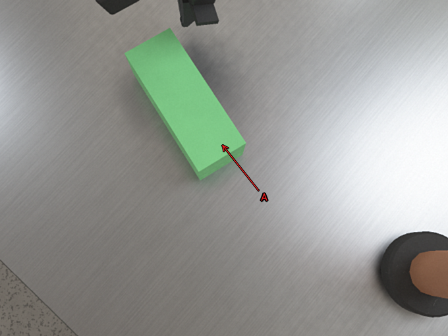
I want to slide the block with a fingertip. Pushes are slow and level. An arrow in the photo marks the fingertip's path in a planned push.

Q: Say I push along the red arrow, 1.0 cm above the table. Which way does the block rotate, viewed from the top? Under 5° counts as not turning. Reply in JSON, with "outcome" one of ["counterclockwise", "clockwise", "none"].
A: {"outcome": "none"}
